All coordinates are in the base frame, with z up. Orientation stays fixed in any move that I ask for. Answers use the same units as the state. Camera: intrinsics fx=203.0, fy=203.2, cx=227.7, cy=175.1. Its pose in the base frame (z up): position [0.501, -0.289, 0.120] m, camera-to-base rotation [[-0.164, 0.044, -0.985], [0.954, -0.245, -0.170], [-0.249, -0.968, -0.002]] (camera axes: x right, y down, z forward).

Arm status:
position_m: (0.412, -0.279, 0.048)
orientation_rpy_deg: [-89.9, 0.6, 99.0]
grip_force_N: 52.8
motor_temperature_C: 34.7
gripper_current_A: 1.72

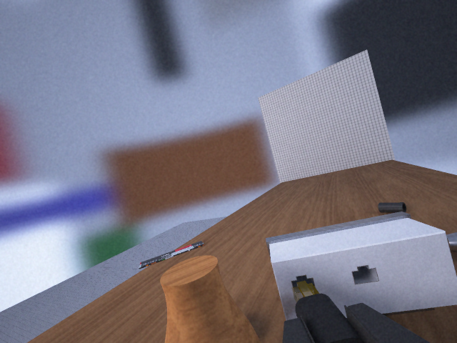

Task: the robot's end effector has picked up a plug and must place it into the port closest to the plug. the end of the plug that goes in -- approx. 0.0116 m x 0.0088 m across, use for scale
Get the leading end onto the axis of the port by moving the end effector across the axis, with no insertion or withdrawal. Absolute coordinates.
(0.412, -0.278, 0.048)
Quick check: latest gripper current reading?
1.72 A
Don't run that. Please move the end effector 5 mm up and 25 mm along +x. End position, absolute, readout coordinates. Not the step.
(0.437, -0.279, 0.053)
